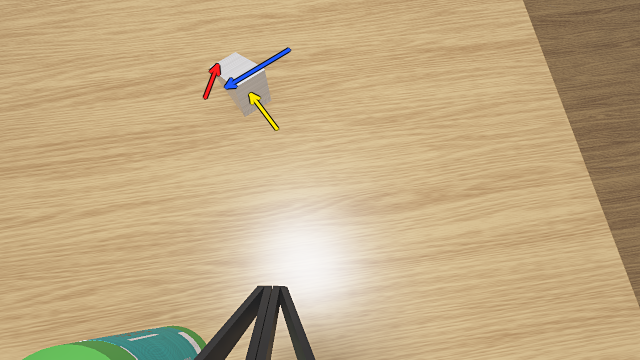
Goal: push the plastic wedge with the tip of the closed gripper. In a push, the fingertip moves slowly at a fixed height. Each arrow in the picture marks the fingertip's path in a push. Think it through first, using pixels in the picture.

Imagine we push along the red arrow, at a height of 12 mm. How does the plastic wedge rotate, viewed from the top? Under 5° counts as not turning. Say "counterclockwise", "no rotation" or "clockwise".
Center of mass: (242, 81)
Path: (205, 97) to (217, 65)
Looking along the push, its line passes 22 mm left of the center of mass.
Pushing on the left turns it clockwise.
Answer: clockwise
